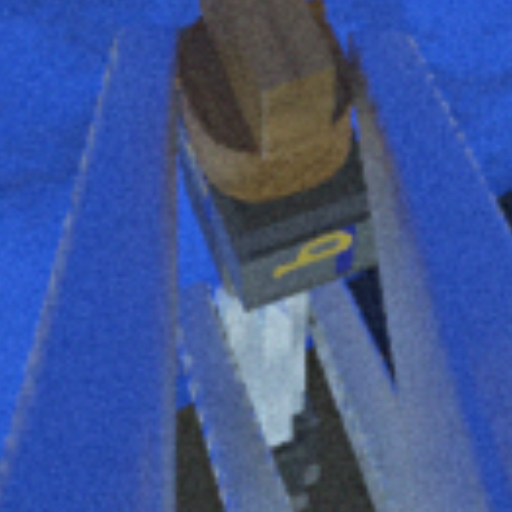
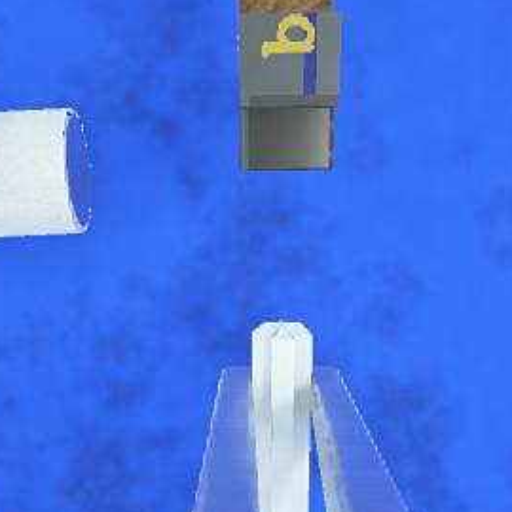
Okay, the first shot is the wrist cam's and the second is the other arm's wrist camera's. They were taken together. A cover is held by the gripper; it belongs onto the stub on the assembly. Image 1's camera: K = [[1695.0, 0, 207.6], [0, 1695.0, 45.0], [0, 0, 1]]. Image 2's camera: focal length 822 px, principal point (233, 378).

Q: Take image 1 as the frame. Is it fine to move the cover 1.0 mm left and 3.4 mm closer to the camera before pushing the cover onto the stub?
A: No. That move goes the wrong way. Shift the cover 1.0 mm left and 3.4 mm farther from the camera. Then push it straight on.
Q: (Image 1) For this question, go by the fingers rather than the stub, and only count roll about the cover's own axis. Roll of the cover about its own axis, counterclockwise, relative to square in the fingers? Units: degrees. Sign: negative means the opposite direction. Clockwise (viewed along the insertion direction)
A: 20
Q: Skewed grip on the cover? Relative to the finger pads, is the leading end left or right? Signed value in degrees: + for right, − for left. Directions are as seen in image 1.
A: 4
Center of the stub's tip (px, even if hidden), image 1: (261, 279)
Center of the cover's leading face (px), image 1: (269, 216)
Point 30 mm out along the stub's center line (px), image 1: (258, 164)
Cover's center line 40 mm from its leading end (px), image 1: (262, 13)
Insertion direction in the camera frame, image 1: [0.04, 0.50, 0.87]
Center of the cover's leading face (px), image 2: (284, 170)
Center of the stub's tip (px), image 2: (282, 322)
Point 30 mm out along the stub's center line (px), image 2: (284, 137)
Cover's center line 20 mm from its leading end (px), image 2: (284, 33)
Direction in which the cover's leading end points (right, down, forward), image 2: [0.01, 0.97, 0.25]
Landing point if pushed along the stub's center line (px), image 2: (282, 326)
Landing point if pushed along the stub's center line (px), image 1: (271, 307)
